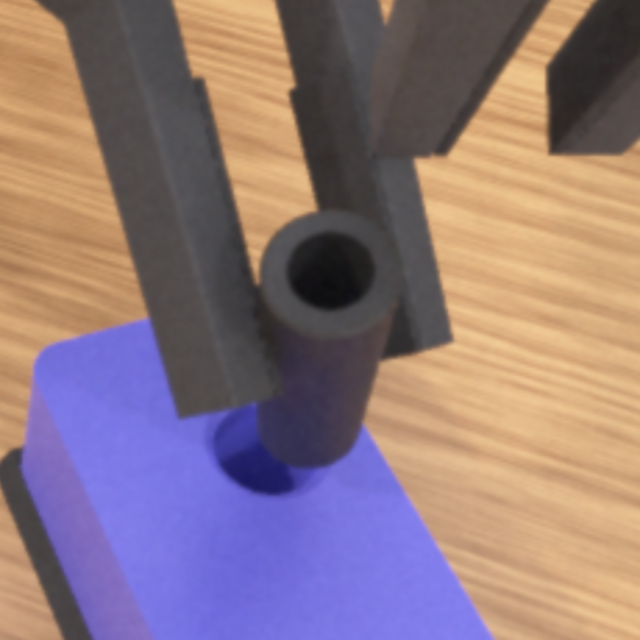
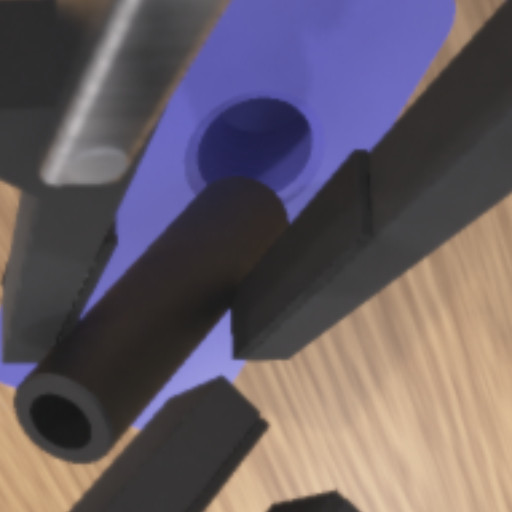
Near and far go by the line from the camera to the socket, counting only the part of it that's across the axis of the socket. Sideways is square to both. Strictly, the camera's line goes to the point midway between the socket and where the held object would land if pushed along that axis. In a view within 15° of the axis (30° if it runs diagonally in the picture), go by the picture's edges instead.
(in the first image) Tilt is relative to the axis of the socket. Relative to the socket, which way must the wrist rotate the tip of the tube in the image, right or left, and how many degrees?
Left, 5 degrees
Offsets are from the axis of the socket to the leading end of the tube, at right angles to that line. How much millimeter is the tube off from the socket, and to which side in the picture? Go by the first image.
3.6 mm to the right
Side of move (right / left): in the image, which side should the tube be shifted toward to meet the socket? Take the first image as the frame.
Left
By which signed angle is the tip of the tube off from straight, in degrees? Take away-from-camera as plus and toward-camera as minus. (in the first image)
+20°
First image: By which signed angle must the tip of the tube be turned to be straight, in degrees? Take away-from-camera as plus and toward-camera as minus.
-20°
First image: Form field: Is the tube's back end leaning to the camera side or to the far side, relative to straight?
The back end leans 20° to the camera side.
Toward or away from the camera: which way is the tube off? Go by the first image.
Toward the camera
